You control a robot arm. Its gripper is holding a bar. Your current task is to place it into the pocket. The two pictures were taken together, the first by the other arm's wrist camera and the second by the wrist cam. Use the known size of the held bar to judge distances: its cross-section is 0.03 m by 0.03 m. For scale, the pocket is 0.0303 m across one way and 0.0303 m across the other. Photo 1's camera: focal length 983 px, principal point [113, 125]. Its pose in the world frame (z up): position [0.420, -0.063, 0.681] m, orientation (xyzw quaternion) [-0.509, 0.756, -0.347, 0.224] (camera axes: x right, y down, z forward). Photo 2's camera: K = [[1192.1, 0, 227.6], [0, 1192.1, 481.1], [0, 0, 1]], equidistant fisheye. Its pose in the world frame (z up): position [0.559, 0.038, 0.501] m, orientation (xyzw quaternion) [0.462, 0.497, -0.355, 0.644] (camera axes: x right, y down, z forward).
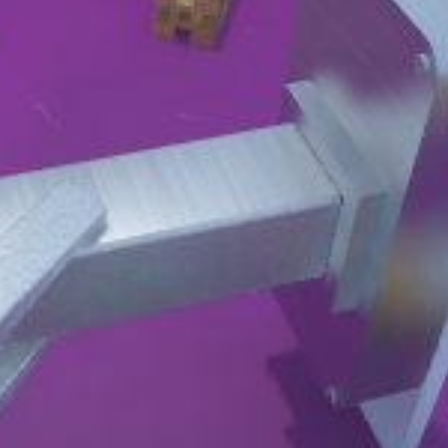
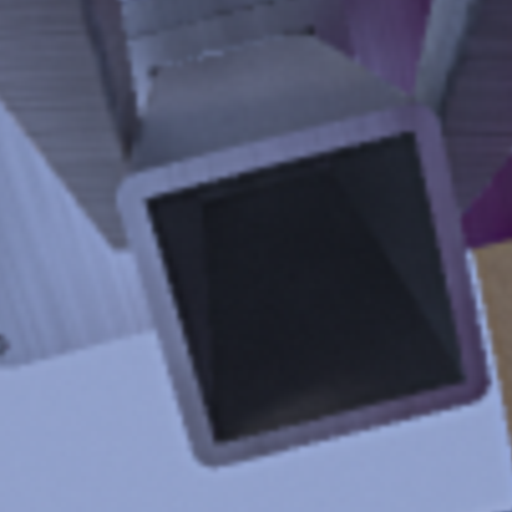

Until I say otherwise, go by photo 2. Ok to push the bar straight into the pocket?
Yes. It's lined up and straight, so push it straight in.
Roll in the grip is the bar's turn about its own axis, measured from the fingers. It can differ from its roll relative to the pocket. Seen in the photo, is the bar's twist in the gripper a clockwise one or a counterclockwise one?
It's a counterclockwise twist.
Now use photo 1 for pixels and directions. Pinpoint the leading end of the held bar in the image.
[307, 198]
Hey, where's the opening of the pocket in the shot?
[307, 198]
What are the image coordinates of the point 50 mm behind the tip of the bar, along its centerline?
[123, 236]
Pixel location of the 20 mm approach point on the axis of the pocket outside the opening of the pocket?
[236, 213]
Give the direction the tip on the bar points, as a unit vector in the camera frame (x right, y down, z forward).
[0.96, -0.17, 0.22]
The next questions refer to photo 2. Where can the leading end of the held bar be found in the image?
[252, 128]
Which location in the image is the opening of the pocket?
[251, 127]
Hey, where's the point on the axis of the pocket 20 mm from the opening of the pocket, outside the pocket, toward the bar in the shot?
[257, 144]
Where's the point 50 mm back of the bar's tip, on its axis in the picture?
[270, 176]
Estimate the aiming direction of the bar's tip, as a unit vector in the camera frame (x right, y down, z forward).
[-0.03, -0.42, 0.91]
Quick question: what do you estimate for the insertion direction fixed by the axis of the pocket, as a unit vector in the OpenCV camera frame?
[-0.03, -0.42, 0.91]
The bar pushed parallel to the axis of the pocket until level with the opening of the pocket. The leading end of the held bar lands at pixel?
[252, 127]
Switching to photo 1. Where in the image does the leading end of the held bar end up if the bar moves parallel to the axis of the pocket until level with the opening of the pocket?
[307, 198]
